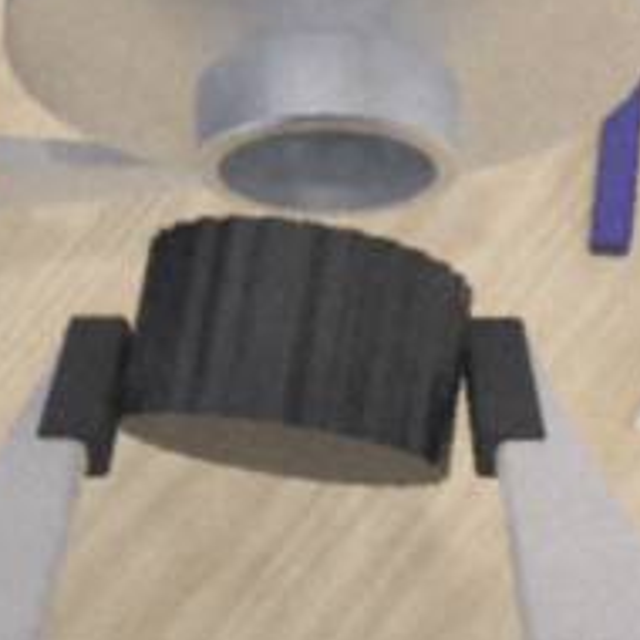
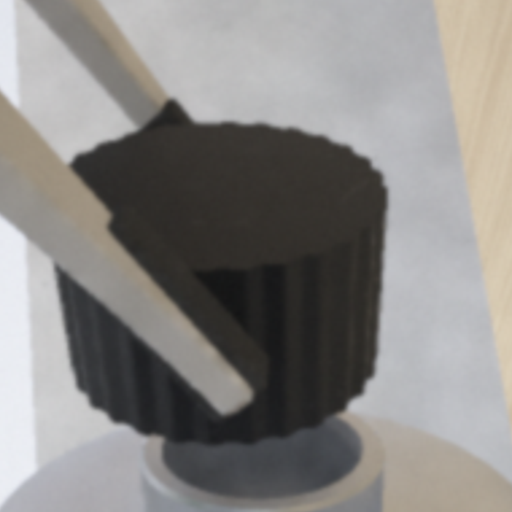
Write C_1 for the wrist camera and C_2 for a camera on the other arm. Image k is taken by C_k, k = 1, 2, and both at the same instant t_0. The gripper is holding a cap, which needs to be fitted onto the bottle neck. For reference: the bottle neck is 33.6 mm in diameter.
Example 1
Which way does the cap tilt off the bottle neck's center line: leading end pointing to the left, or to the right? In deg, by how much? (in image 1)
Right, 8.6 deg

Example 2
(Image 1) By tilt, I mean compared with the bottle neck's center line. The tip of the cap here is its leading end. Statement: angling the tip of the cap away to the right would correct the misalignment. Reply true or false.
false

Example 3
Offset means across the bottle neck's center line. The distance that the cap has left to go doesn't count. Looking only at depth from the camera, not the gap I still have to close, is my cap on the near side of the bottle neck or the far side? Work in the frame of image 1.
It's on the near side.

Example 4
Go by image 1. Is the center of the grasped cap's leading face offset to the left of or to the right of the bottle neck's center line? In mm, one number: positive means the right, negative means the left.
-1.9

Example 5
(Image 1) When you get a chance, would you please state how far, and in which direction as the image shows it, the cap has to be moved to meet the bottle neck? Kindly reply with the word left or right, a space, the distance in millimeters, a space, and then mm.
right 1.9 mm
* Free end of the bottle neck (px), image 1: (327, 174)
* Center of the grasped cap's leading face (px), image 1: (311, 274)
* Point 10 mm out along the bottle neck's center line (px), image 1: (327, 250)
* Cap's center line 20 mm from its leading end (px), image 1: (284, 438)
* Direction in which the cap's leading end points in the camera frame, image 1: [0.15, -0.96, 0.25]
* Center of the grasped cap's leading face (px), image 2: (225, 353)
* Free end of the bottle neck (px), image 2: (262, 446)
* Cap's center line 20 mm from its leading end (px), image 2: (217, 202)
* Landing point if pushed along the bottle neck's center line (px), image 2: (229, 452)
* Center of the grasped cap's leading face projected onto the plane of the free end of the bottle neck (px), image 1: (312, 161)

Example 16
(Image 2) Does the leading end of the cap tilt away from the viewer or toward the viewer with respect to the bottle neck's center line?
Away

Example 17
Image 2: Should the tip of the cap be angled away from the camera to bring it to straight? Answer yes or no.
no
